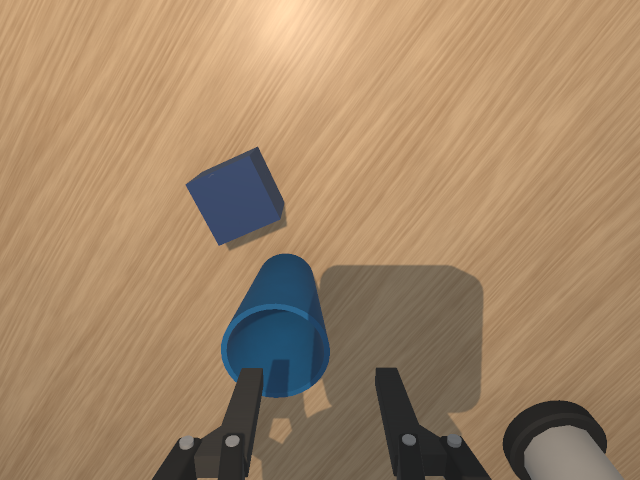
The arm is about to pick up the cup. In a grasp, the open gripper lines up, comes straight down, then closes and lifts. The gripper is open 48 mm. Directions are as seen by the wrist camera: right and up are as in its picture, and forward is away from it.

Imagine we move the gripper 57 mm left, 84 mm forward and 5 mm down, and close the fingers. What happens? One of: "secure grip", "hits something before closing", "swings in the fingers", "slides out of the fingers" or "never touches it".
secure grip

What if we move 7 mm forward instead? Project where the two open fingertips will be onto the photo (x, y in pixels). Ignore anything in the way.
(265, 371) and (373, 371)

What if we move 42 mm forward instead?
(273, 352) and (365, 351)

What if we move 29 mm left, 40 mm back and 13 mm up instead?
(162, 375) and (304, 374)

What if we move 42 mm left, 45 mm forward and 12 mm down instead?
(195, 373) and (285, 372)
